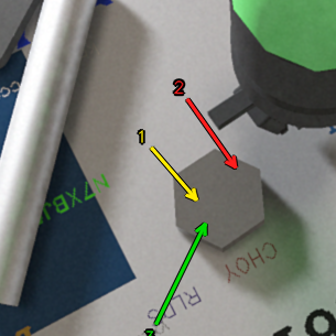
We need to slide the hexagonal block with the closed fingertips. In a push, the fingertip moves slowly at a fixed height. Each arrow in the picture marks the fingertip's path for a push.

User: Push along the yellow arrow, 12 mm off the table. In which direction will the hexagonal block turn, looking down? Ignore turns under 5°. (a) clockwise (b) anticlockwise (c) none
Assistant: b
